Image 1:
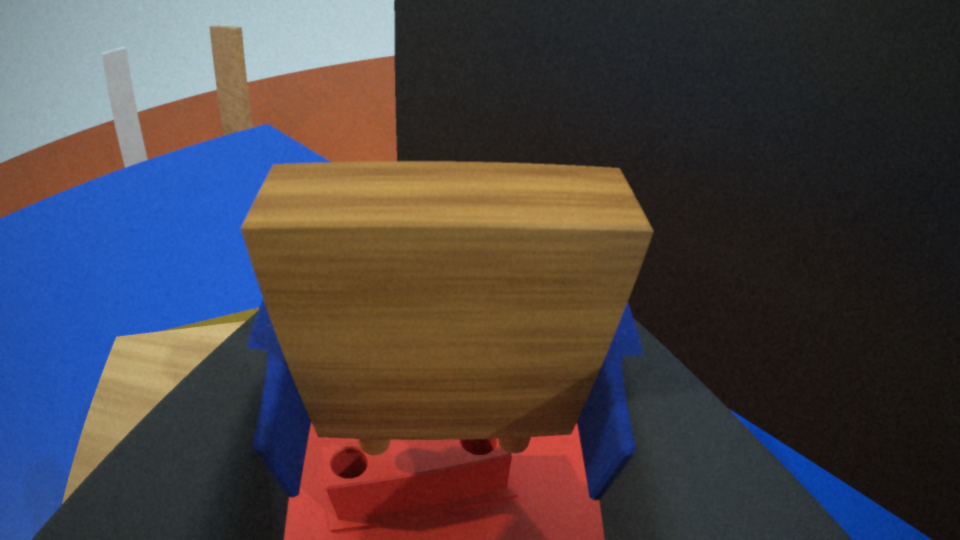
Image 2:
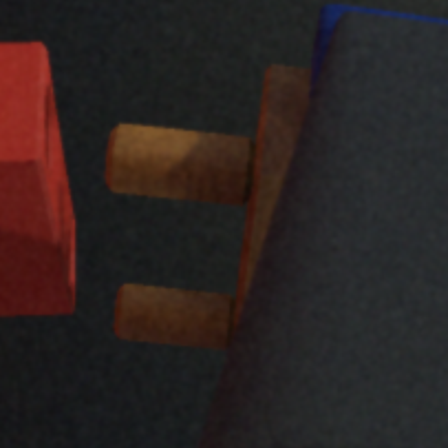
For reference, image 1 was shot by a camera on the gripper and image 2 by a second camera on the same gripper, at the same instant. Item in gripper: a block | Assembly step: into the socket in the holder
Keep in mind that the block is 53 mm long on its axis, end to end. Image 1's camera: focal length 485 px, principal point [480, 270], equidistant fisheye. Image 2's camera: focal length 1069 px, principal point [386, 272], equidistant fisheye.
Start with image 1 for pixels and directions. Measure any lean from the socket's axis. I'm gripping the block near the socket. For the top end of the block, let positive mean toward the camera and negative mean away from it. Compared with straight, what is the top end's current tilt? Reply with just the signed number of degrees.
9
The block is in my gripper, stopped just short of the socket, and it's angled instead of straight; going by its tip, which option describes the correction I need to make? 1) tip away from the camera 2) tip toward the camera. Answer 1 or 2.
2
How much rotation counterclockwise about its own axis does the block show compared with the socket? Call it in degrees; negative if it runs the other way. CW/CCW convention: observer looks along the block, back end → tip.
-12
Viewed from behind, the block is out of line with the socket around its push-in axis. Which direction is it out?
Clockwise
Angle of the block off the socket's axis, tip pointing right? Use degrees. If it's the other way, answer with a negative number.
0
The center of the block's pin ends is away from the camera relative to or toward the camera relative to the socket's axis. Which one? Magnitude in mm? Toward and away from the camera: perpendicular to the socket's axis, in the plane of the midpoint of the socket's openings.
Toward, 1.4 mm
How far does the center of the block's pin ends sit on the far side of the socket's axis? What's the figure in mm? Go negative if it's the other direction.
-1.4
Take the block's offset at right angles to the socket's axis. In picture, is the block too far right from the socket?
Yes
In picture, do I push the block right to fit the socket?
No
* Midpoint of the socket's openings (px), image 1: [415, 451]
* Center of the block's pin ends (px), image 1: [444, 443]
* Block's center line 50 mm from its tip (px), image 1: [447, 212]
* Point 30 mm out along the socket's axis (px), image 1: [404, 333]
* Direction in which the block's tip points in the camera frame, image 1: [-0.06, 0.73, 0.68]
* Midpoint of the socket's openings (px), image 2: [61, 197]
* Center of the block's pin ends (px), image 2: [113, 241]
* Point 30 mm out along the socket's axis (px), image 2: [392, 191]
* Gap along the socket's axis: 4.4 mm
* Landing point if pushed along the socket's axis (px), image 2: [65, 243]
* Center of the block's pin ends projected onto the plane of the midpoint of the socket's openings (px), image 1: [444, 456]
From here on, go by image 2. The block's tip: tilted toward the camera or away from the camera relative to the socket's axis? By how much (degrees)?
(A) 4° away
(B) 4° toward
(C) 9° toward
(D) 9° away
A
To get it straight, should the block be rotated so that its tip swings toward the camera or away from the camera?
Toward the camera
